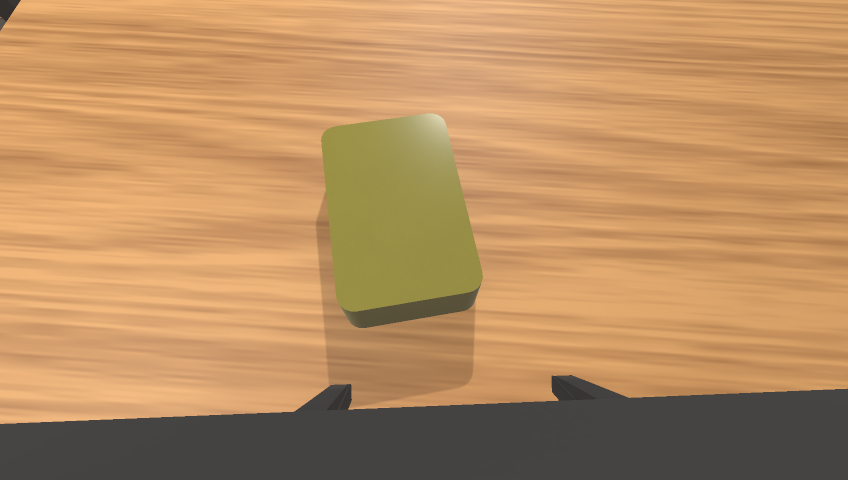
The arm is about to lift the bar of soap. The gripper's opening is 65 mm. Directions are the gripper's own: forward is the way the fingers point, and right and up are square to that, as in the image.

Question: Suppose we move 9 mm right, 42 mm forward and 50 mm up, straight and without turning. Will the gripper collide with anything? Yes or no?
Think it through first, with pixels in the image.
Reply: Path of the gripper's tip: [451, 387] to [460, 234]
Height above the table: 38 mm to 22 mm
After 45 mm, a finger hits the bar of soap at [374, 285].
Answer: Yes

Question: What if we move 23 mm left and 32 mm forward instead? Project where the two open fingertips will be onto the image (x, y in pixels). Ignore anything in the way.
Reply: [303, 366] and [468, 359]

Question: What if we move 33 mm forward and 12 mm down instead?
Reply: [364, 393] and [527, 386]

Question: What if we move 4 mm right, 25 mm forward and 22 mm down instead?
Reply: [373, 426] and [543, 419]

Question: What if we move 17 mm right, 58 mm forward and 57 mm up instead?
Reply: [404, 221] and [546, 216]
